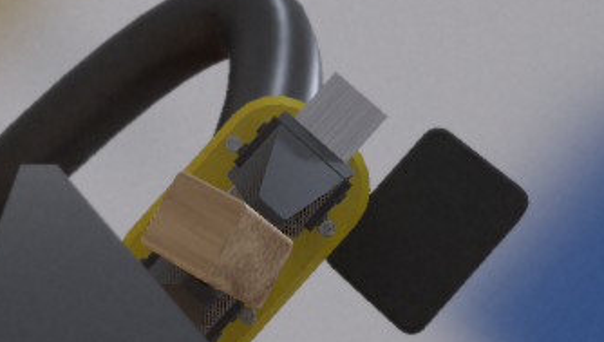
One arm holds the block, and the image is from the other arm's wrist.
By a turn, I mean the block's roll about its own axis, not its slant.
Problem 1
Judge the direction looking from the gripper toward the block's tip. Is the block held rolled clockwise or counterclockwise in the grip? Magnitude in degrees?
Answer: 15 degrees clockwise

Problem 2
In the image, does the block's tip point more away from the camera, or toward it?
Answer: Toward

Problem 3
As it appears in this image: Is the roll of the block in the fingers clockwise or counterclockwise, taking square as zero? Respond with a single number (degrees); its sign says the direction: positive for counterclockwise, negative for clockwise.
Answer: 15
